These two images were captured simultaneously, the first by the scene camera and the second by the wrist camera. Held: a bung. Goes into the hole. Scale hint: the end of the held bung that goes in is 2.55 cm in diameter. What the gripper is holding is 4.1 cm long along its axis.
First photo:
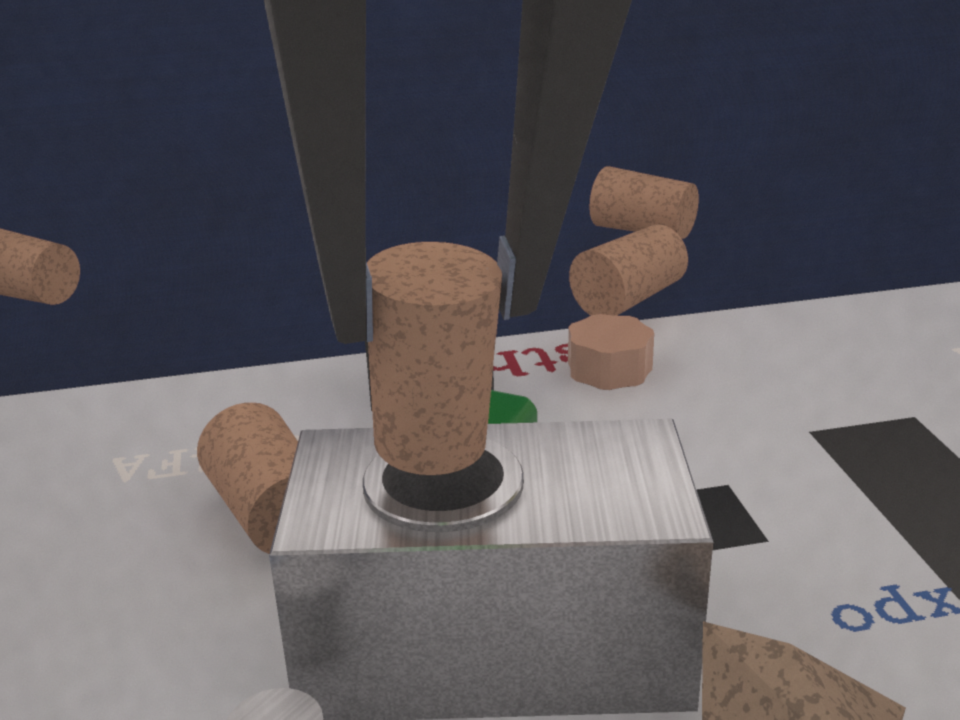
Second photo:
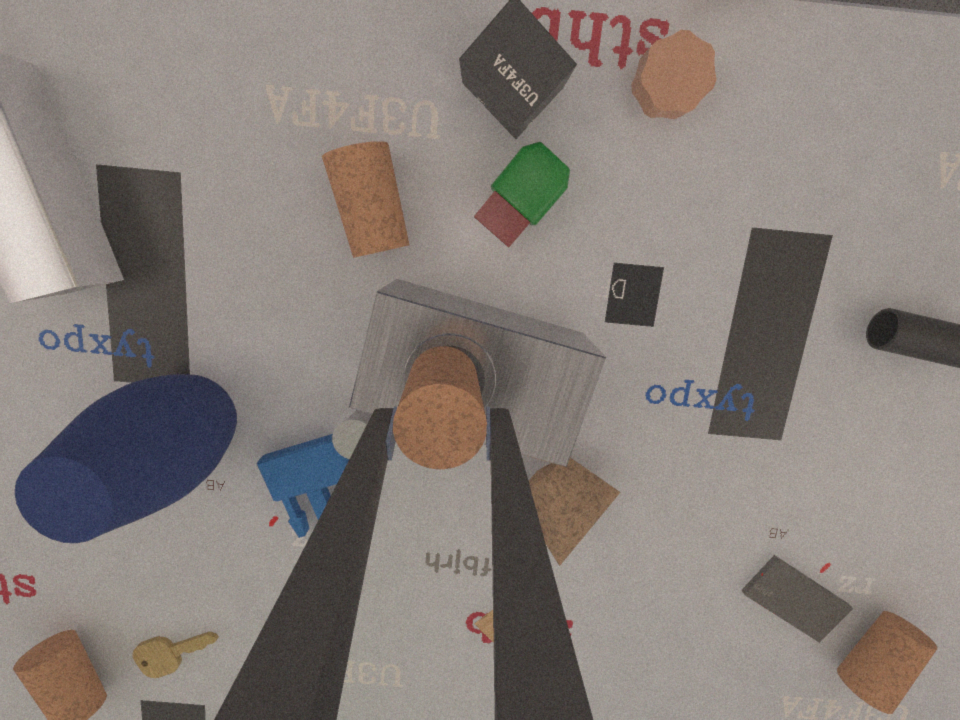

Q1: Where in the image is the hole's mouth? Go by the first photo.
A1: [443, 474]
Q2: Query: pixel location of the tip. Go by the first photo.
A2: [430, 440]
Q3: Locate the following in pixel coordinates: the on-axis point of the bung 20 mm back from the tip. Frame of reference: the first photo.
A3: [431, 361]
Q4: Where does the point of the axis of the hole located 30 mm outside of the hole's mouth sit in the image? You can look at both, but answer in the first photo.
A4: [436, 352]
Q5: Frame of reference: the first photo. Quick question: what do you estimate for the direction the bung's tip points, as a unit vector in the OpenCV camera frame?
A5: [-0.04, 0.85, 0.53]
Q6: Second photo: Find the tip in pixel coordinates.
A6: [443, 378]
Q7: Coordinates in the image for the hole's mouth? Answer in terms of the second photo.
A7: [449, 379]
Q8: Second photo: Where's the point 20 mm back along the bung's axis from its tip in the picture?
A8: [442, 399]
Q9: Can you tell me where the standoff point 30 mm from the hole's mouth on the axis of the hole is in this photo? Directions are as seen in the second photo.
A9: [444, 406]
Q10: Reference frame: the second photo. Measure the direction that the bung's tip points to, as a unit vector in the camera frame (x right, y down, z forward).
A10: [-0.04, -0.32, 0.95]
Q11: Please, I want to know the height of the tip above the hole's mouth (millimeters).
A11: 7.4
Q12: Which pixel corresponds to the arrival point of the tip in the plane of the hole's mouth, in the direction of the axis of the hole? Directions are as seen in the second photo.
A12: [444, 372]
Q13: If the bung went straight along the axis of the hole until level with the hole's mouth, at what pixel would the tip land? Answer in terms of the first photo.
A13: [431, 469]
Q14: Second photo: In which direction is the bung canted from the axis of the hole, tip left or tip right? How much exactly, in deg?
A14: 4° left
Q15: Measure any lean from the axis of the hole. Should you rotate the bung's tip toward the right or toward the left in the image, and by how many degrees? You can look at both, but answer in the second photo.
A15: Toward the right, 4°
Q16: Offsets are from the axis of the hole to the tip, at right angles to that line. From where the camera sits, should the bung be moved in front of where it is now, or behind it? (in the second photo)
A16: behind
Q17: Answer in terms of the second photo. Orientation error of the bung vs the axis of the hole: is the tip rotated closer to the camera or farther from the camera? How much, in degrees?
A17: 4° closer
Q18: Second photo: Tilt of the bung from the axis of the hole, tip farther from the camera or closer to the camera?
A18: closer
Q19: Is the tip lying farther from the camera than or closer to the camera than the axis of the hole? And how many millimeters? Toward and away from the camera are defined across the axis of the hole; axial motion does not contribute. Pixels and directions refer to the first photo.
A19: 2.4 mm farther
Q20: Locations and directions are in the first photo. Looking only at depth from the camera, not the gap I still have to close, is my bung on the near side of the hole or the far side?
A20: It's on the far side.
